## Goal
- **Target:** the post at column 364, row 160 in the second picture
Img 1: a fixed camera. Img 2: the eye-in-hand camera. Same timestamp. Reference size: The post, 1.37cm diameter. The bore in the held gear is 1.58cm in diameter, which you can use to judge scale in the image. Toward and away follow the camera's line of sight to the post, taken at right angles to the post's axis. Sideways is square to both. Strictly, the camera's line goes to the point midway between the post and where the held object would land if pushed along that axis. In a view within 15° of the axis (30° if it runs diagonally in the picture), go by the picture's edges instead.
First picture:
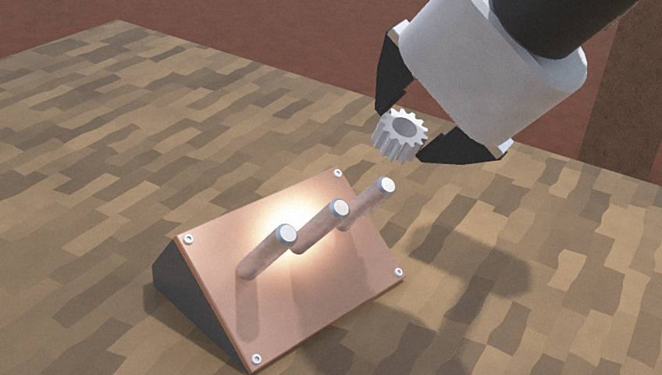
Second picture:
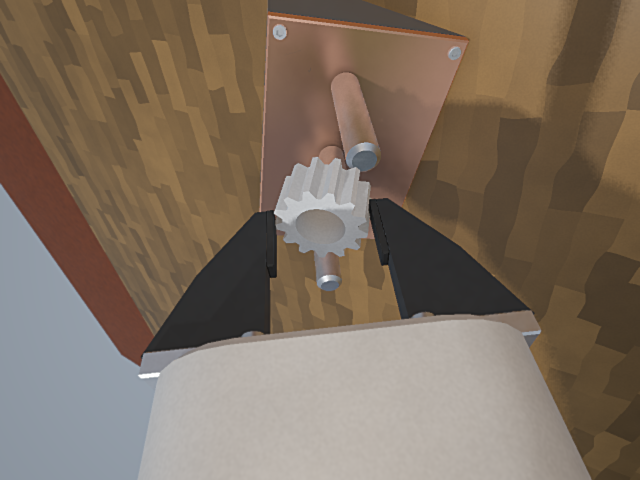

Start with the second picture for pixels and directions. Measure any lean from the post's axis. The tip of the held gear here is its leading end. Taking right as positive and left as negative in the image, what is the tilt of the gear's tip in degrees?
14°

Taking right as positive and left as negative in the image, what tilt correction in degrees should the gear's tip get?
-14°

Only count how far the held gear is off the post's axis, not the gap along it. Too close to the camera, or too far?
Too close.

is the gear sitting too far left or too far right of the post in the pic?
too far left

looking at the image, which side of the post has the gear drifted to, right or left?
left

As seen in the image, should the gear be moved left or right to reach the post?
Right
